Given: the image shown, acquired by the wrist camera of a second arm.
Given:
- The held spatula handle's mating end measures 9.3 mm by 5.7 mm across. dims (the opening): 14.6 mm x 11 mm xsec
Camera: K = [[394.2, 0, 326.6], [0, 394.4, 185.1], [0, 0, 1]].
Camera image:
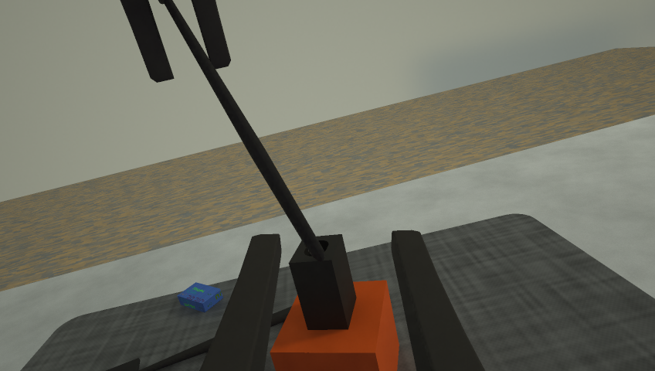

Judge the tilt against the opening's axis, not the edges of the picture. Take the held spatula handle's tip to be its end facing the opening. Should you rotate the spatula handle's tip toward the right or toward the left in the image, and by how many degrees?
Toward the left, 13°
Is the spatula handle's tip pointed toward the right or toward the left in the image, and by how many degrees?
Toward the right, 13°
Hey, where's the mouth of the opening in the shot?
(316, 247)
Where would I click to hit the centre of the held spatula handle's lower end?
(320, 257)
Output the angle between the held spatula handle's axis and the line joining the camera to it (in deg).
53 deg
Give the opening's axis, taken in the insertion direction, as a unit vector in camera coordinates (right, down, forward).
[0.21, 0.92, 0.32]
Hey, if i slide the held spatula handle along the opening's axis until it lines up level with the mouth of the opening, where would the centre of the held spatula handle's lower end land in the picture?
(320, 259)
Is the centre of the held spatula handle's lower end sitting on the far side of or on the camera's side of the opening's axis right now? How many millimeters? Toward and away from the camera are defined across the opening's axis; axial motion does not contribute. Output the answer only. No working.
Camera's side, 12.0 mm
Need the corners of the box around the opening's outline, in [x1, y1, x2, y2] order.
[304, 240, 328, 256]
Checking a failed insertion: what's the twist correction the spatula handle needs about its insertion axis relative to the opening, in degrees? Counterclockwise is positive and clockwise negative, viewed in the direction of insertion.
-36°
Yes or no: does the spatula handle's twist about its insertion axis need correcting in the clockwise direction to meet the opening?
Yes
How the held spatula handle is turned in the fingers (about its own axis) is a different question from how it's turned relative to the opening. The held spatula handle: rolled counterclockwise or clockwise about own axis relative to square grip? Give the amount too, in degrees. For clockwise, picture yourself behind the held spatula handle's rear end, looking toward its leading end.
Counterclockwise, 6 deg
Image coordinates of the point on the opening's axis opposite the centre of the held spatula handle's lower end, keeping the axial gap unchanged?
(315, 245)
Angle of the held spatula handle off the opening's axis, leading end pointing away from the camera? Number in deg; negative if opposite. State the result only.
10
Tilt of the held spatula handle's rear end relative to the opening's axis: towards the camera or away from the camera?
Towards
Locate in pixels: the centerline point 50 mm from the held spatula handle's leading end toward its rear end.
(266, 166)
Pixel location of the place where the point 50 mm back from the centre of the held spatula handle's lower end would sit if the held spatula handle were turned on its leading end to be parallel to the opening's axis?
(293, 150)
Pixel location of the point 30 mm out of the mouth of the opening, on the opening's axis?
(301, 189)
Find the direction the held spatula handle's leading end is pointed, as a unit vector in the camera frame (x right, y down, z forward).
[0.40, 0.78, 0.48]
